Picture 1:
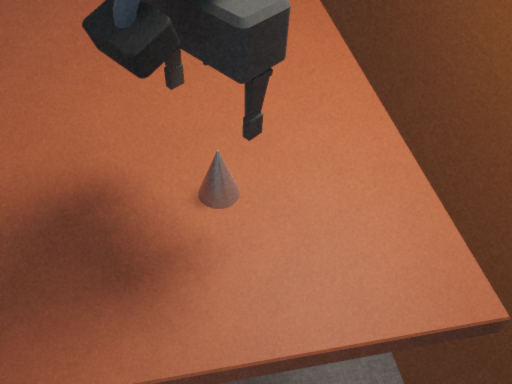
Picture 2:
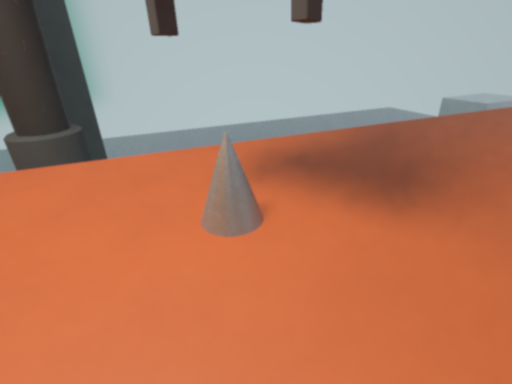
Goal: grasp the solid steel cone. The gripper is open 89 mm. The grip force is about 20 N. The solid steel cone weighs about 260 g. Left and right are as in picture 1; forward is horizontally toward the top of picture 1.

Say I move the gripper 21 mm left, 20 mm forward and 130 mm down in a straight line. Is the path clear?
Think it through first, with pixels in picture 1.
Path of the gripper's tip: (211, 108) to (197, 190)
Height above the table: 117 mm to -13 mm
After 115 mm, the body of the gripper hits the solid steel cone at (217, 151).
Answer: No
